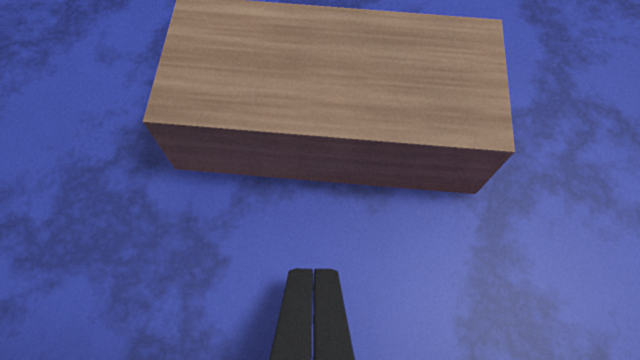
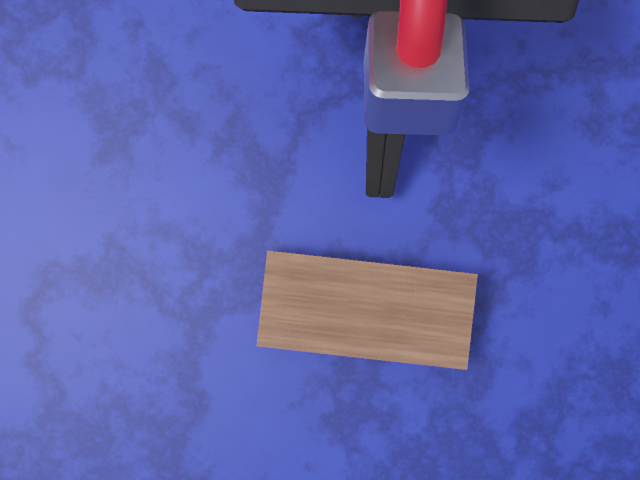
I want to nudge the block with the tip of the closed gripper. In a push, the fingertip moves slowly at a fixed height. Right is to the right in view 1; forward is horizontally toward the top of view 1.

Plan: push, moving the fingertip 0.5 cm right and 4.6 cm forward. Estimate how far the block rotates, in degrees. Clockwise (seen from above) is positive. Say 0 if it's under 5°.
0

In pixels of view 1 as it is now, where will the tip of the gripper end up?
(330, 124)
